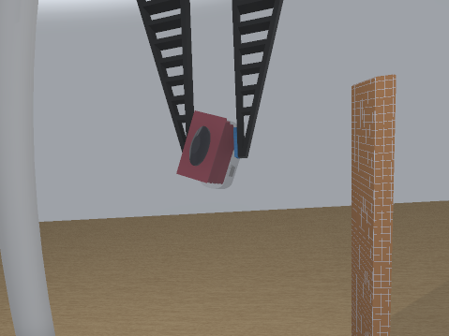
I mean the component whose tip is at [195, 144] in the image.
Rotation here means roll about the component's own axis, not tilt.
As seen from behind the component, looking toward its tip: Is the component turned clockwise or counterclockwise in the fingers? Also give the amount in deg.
counterclockwise, 20°
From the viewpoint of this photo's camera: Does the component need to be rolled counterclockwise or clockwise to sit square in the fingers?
counterclockwise
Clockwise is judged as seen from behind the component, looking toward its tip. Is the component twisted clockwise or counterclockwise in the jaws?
counterclockwise
